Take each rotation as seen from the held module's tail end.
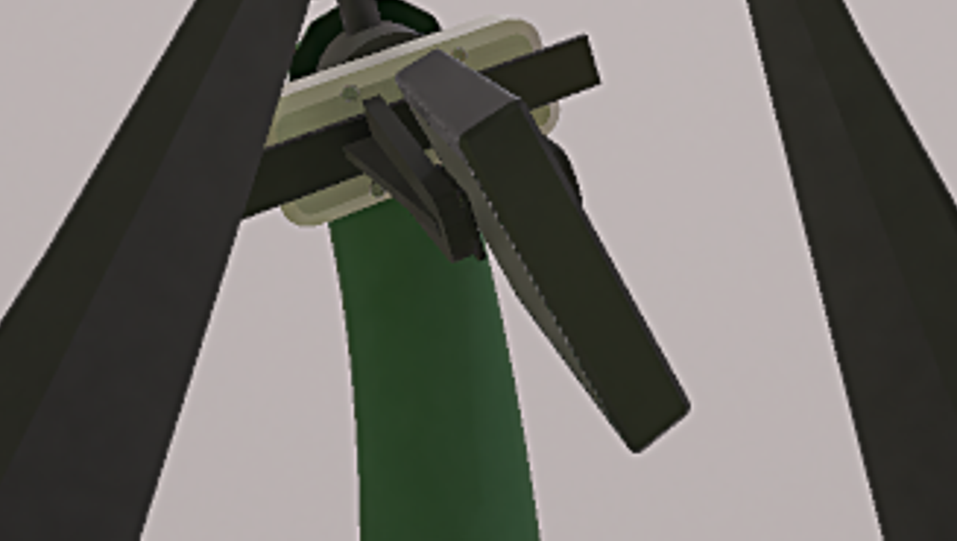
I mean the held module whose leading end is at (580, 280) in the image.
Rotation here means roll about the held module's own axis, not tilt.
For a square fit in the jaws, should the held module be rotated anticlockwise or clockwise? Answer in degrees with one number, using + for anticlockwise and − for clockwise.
12.8
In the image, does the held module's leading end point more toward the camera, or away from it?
Toward
